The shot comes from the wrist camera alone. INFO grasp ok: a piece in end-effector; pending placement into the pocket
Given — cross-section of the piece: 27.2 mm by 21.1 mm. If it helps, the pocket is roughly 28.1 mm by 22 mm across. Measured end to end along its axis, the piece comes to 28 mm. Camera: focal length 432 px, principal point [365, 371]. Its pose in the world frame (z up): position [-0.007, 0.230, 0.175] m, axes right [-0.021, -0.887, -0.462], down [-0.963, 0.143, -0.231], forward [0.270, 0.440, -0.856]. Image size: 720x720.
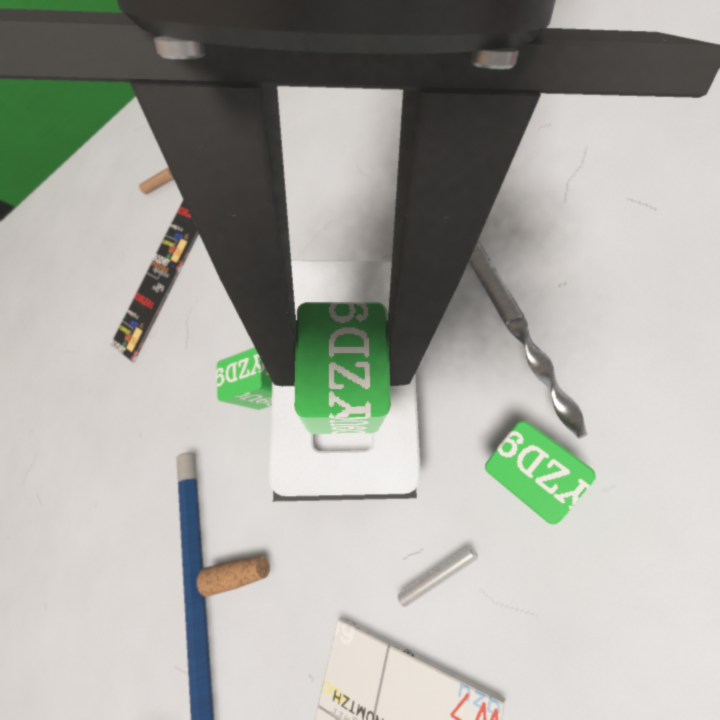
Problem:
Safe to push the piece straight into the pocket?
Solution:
Yes. It's lined up and straight, so guide it straight in.
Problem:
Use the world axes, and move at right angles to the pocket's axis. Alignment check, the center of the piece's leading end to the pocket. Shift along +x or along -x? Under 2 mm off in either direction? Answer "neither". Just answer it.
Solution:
neither
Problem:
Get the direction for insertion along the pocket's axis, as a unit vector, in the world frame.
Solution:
[0.00, 0.50, -0.86]
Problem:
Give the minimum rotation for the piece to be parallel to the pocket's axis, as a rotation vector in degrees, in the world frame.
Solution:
[0, 0, 0]
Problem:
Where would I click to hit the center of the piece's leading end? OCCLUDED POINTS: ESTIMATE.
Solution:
[342, 386]
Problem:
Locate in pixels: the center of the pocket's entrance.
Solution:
[342, 412]
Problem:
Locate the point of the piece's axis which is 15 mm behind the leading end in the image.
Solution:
[342, 372]
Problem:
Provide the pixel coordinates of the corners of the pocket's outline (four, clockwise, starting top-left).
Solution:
[313, 376], [371, 376], [373, 450], [312, 451]
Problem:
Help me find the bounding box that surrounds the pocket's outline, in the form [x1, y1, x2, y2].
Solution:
[312, 376, 373, 451]
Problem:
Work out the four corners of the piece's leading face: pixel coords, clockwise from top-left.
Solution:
[308, 343], [375, 343], [378, 431], [307, 432]
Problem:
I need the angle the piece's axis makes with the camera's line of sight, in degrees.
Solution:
14
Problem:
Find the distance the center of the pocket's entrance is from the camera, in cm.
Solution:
16.2 cm
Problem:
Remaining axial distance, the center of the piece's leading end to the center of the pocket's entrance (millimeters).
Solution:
Hard to tell when looking along the axis: about 26 to 44 mm. A look from the side would settle it.
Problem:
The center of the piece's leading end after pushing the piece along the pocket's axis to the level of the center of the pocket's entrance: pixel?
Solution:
[342, 411]
